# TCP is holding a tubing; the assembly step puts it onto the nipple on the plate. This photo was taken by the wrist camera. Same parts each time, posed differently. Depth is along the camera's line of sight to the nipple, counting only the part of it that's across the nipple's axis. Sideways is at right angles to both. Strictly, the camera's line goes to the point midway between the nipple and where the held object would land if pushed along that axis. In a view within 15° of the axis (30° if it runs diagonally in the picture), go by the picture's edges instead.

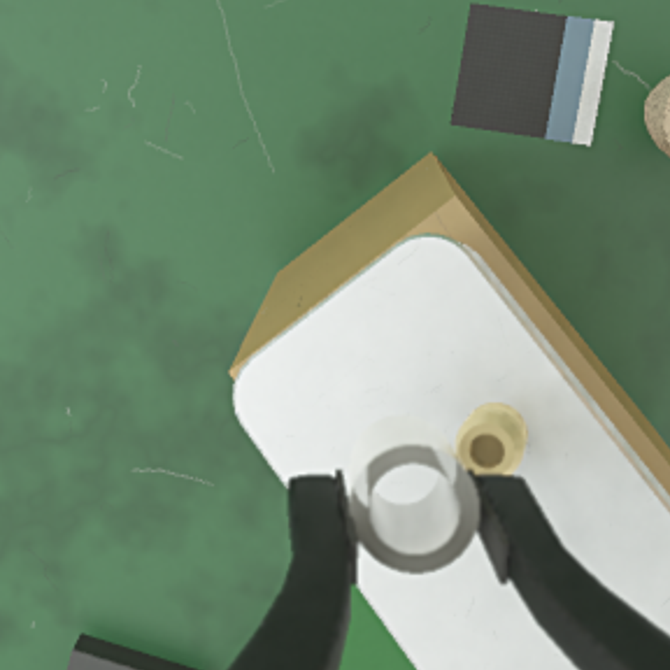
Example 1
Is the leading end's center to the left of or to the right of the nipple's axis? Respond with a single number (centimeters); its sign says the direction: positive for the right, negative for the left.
-0.98
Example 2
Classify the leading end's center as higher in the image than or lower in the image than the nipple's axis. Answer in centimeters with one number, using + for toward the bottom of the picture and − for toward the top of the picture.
0.21

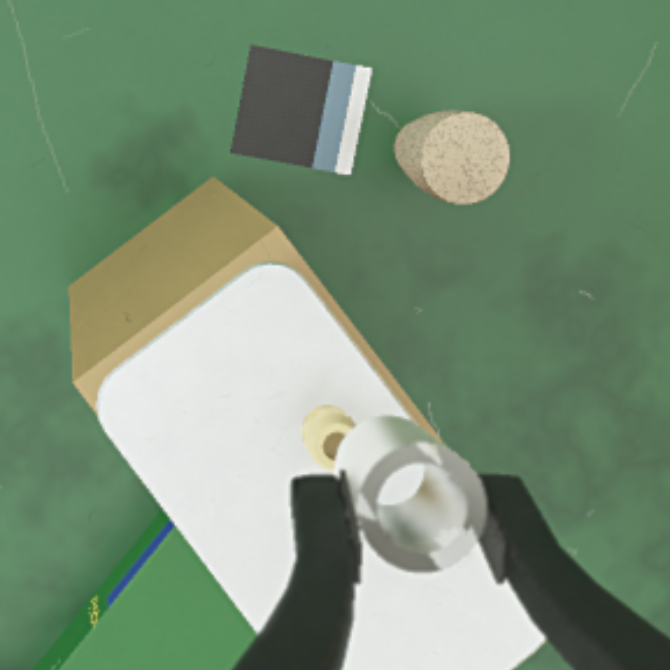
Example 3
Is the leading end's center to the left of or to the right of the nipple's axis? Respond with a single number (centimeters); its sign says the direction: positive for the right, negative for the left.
0.37
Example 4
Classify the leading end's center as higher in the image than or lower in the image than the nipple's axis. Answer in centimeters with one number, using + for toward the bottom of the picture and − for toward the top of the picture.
-0.10

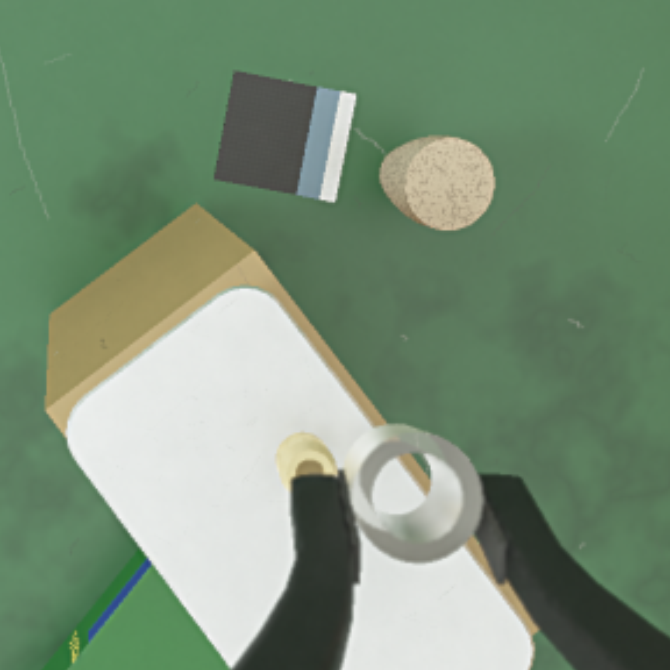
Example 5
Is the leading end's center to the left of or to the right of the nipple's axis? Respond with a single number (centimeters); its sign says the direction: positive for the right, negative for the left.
0.87
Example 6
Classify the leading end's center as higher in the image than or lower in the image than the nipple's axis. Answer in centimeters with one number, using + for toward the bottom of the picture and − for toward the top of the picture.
-0.25

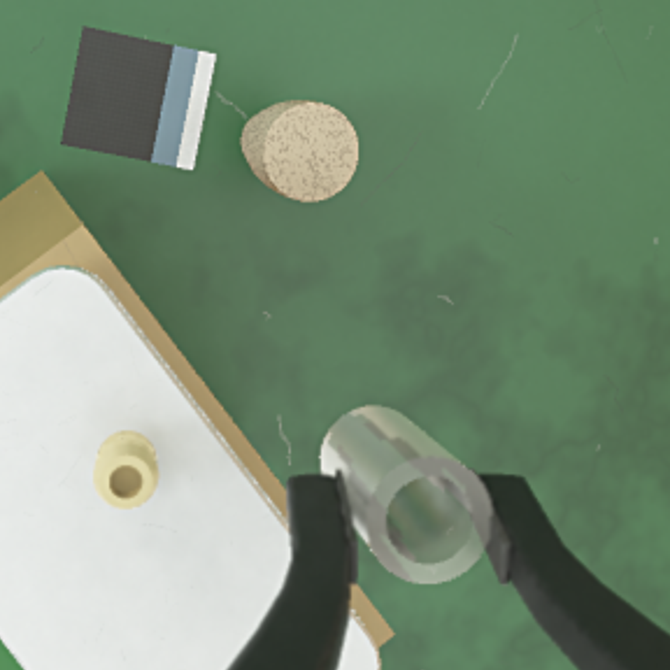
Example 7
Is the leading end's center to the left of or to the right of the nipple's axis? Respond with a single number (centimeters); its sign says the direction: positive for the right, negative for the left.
2.92
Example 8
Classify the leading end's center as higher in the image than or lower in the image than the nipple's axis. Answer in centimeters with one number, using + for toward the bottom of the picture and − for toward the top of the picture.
-0.34

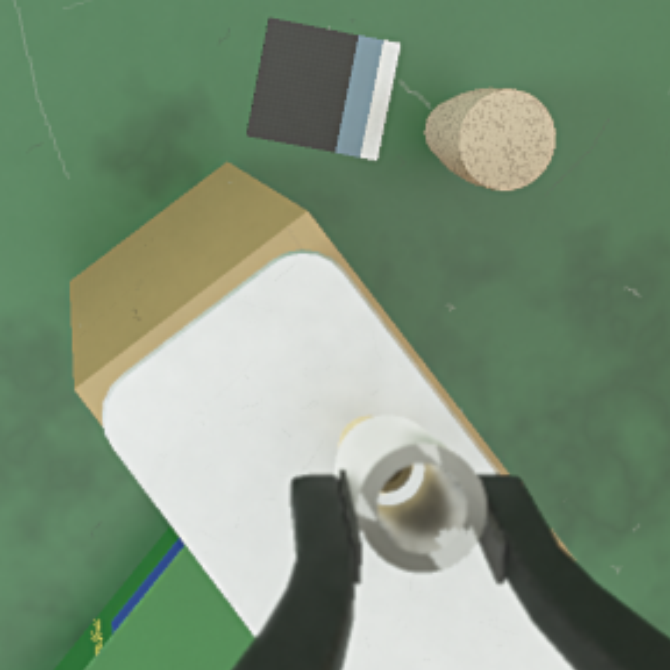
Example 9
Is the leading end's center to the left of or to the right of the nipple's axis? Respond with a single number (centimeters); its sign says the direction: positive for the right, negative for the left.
0.00
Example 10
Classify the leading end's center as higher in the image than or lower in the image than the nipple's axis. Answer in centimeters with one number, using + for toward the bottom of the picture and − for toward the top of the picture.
0.00

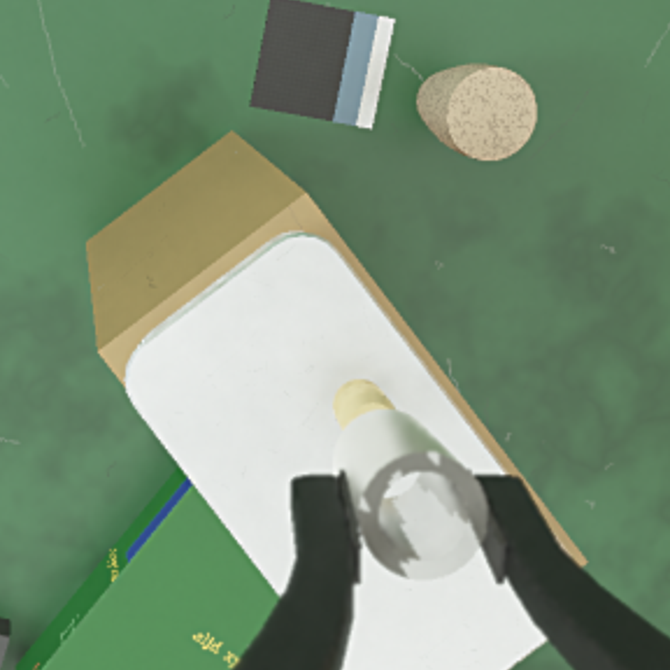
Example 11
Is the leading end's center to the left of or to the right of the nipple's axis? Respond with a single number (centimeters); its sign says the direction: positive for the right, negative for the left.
-0.13
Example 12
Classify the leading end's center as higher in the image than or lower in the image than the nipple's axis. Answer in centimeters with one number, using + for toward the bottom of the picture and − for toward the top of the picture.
0.00

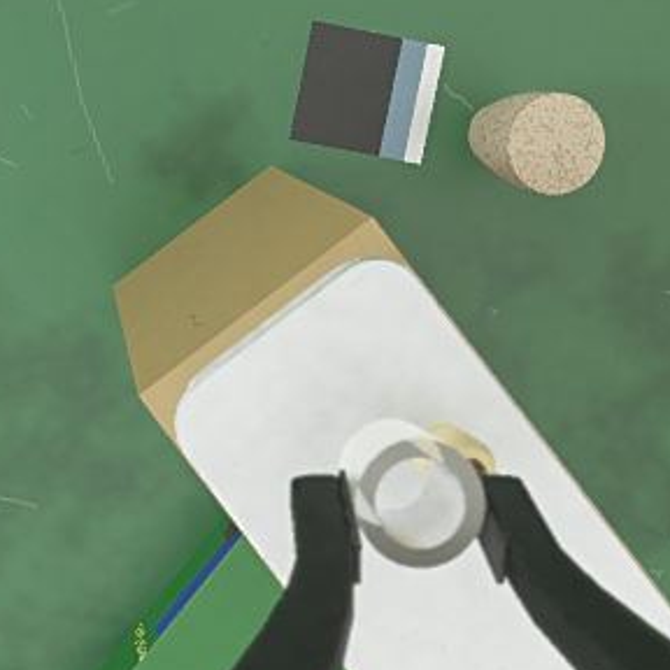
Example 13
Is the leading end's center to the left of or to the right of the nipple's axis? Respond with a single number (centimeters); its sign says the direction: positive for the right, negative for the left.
-0.96
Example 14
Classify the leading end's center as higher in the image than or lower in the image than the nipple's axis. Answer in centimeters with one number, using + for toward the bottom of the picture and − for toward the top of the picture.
-0.04

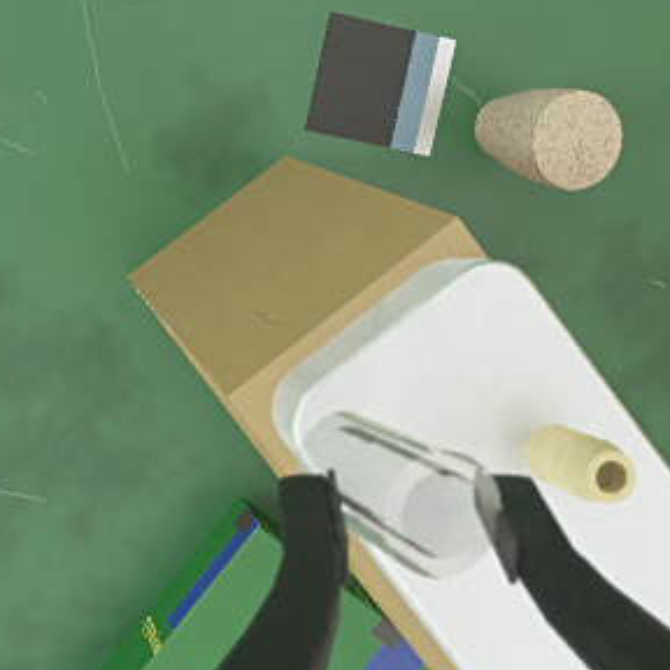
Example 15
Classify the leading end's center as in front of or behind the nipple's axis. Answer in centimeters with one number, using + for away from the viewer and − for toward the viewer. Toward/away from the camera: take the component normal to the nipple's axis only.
-3.05
